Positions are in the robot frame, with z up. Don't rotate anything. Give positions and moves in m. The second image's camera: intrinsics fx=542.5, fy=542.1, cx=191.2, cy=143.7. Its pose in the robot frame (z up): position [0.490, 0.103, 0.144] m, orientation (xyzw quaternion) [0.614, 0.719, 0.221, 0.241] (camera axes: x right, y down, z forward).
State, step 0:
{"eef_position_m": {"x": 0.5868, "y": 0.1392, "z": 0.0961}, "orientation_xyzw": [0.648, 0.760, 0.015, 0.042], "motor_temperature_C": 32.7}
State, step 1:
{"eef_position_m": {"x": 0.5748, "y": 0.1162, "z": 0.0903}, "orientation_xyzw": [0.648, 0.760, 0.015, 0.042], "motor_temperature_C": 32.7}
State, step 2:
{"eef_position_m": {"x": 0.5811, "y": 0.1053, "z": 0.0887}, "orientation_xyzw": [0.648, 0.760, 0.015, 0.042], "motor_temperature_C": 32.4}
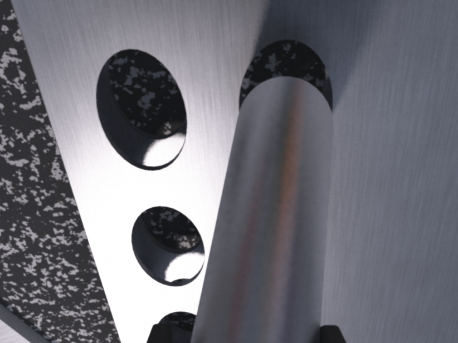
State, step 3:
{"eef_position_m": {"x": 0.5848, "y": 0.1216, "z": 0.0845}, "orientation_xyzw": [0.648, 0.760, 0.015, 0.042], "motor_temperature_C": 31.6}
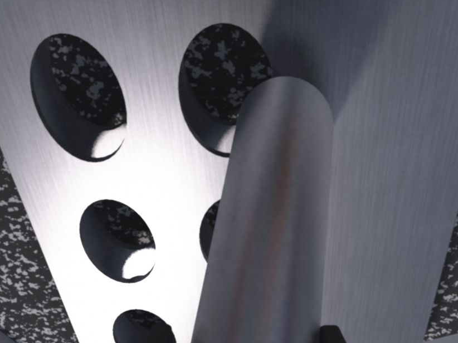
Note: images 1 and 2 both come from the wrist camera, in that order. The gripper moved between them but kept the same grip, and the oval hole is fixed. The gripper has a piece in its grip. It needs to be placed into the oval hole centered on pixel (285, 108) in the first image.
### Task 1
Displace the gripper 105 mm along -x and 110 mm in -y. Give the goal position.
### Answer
{"x": 0.4798, "y": 0.0116, "z": 0.0845}

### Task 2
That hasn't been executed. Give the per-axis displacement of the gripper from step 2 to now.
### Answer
{"x": 0.0037, "y": 0.0163, "z": -0.0042}
